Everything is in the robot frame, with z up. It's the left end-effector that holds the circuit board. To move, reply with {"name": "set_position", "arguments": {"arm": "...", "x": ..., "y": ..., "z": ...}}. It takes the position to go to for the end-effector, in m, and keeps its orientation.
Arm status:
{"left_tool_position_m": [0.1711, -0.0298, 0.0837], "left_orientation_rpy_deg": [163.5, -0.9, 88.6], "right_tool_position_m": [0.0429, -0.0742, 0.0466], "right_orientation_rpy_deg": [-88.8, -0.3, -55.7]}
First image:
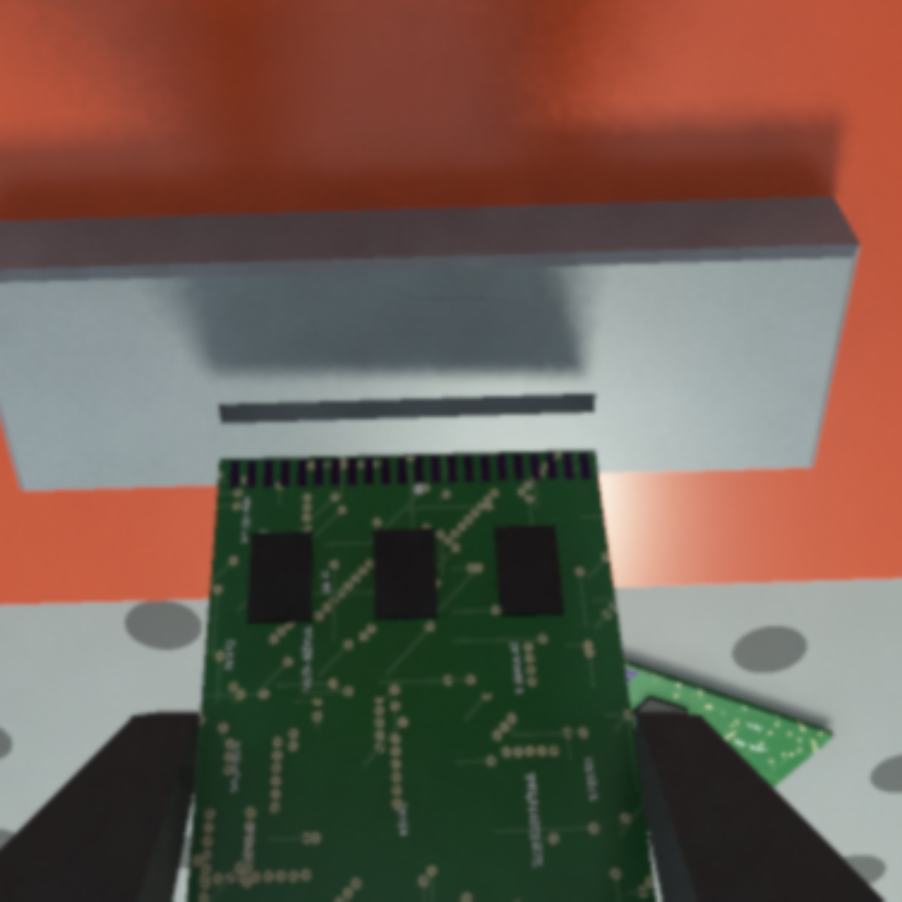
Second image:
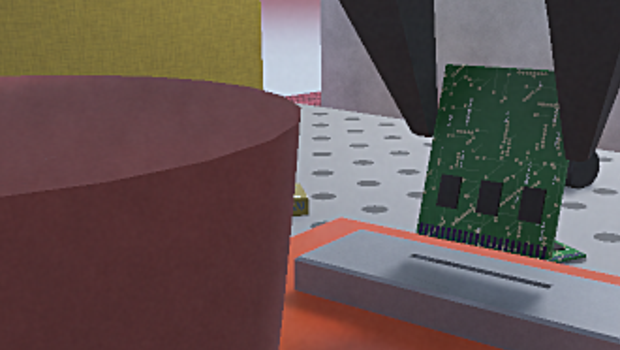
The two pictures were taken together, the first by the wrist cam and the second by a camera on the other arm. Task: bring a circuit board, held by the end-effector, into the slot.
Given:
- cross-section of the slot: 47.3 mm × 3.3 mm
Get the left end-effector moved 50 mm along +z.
{"name": "set_position", "arguments": {"arm": "left", "x": 0.1711, "y": -0.0298, "z": 0.1337}}
